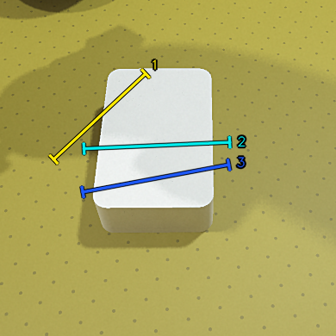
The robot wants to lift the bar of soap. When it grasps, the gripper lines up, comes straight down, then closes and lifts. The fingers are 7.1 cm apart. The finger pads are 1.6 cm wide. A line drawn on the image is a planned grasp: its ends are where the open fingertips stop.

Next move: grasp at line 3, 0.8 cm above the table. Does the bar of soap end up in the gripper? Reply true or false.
true
